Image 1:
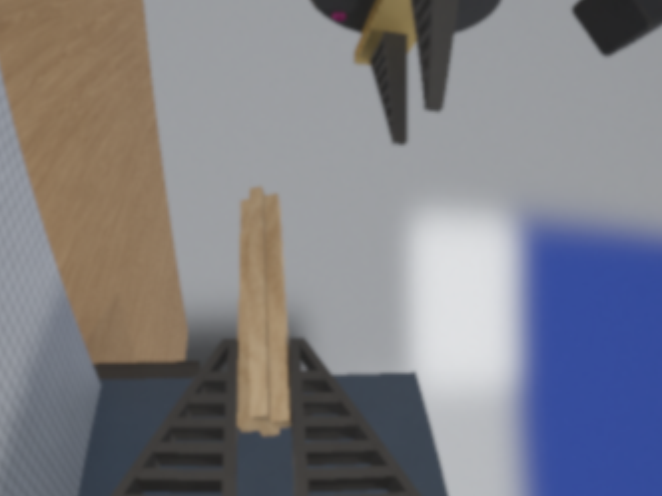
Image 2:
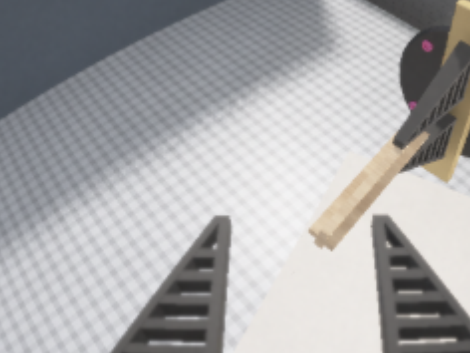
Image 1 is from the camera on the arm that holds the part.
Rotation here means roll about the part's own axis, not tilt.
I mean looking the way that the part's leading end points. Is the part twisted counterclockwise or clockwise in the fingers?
Counterclockwise
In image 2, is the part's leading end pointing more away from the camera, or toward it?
Toward
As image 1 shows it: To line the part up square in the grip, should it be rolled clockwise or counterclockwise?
Clockwise
